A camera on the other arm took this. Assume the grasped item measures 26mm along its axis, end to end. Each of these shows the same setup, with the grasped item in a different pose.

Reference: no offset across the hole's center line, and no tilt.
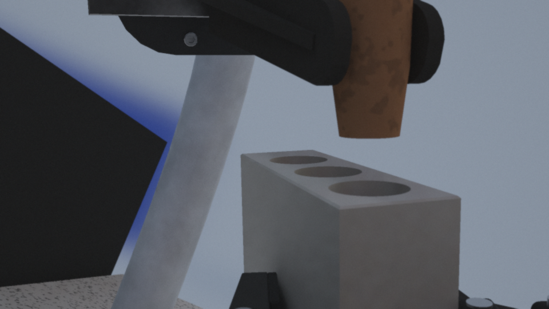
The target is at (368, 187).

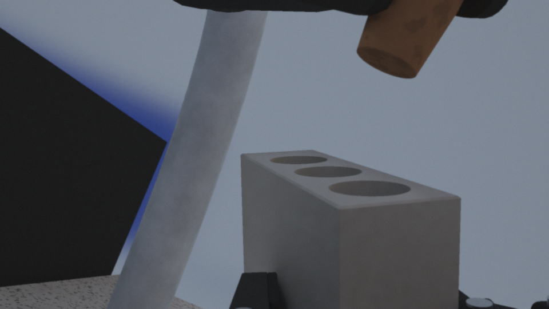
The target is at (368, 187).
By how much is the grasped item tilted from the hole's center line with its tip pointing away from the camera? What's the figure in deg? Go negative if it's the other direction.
-17
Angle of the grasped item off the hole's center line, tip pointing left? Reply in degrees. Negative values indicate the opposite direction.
24
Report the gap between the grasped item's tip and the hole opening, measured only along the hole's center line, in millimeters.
23.5 mm

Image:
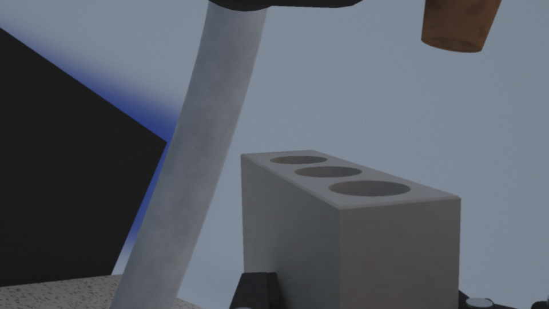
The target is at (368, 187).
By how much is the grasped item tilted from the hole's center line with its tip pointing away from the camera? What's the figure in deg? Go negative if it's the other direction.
-8
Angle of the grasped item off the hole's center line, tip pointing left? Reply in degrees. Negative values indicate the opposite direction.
13
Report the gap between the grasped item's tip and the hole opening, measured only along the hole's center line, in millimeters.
27.0 mm

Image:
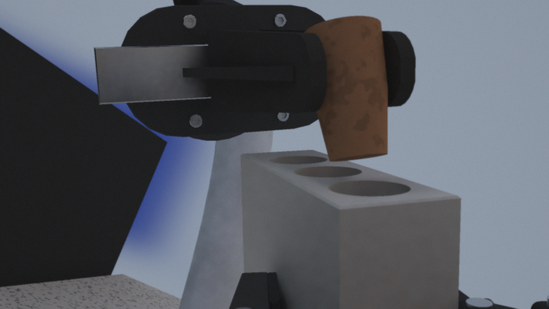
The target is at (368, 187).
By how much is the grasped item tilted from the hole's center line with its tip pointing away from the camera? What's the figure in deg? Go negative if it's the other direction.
-12
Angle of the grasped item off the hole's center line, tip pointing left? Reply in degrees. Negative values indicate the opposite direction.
-7
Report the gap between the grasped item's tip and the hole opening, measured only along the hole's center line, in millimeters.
5.6 mm
